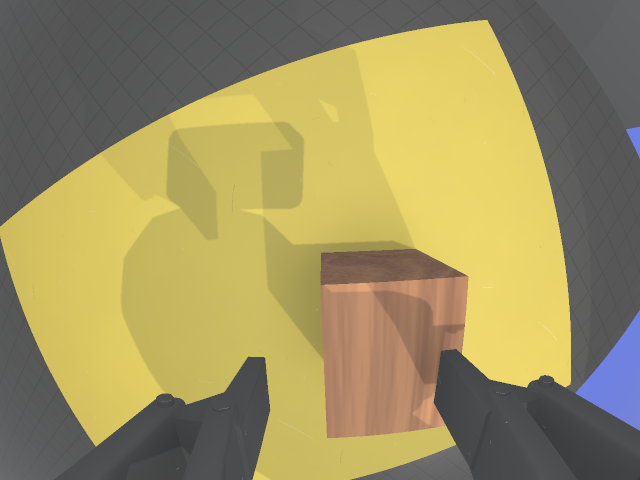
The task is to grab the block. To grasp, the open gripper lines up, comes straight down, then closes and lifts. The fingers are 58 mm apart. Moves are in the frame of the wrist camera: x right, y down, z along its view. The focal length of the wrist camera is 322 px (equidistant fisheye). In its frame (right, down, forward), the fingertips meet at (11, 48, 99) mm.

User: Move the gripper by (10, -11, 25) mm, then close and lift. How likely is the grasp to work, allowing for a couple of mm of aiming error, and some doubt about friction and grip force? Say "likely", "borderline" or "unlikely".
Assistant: borderline

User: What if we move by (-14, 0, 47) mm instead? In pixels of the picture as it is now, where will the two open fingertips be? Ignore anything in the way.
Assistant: (253, 341) and (375, 340)

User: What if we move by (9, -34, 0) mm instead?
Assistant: (292, 285) and (468, 279)
